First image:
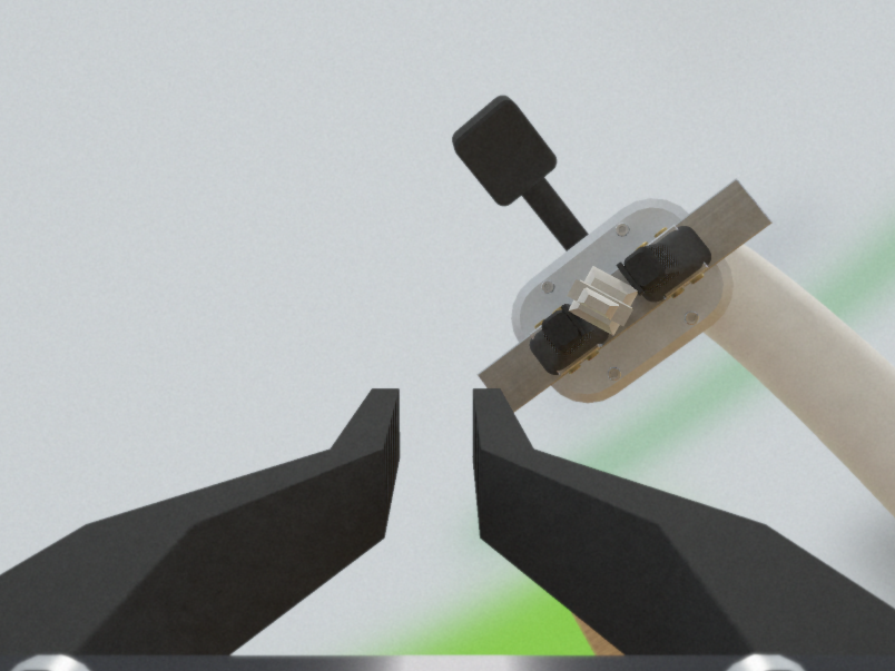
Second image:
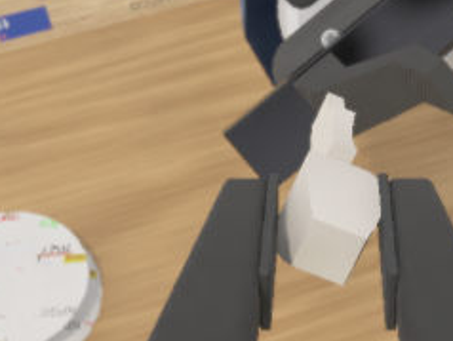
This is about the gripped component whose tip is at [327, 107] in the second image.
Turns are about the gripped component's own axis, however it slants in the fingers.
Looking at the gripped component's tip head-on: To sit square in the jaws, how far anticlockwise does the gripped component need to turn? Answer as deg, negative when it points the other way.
-24
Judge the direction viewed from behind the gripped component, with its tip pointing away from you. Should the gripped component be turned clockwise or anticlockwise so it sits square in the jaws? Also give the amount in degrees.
anticlockwise, 24°
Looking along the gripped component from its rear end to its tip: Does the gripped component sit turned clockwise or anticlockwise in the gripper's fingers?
clockwise
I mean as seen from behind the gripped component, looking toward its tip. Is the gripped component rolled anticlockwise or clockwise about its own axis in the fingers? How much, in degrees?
clockwise, 24°
